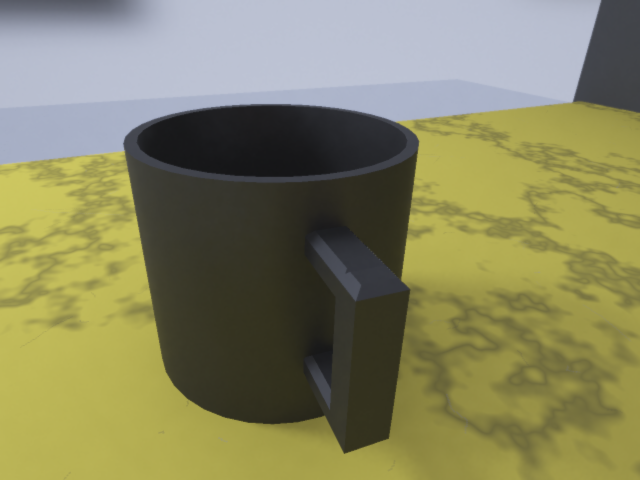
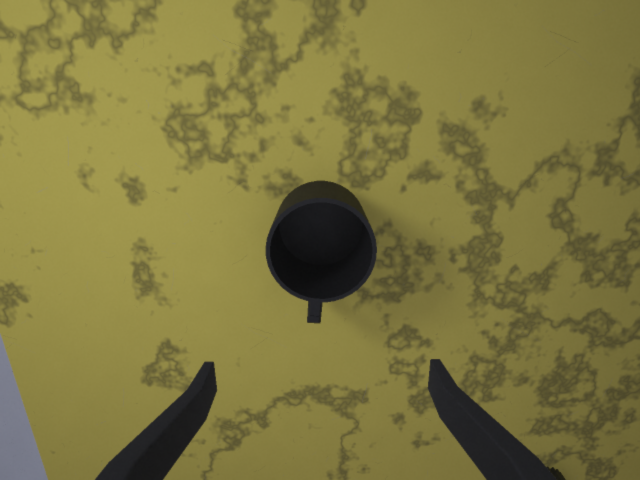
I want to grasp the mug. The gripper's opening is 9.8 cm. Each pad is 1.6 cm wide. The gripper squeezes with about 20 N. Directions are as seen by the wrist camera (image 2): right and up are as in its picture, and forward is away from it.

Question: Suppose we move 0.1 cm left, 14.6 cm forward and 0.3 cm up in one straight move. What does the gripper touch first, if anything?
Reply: Nothing

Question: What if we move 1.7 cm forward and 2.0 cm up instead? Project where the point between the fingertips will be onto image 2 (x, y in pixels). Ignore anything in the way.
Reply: (322, 322)

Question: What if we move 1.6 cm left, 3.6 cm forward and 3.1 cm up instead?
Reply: (292, 295)

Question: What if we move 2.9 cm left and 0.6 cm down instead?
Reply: (258, 387)

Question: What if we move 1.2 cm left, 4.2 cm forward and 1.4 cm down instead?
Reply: (301, 374)
